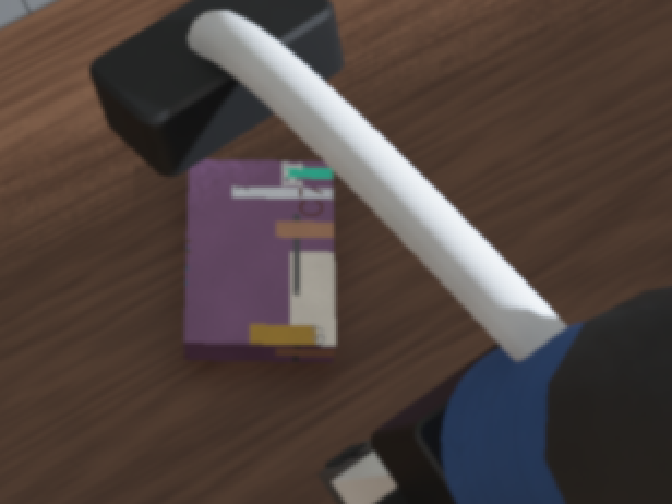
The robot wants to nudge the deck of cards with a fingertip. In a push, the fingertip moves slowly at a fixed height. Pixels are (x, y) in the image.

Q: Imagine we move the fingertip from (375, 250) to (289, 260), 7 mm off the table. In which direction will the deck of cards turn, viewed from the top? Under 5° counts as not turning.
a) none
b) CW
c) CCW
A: a
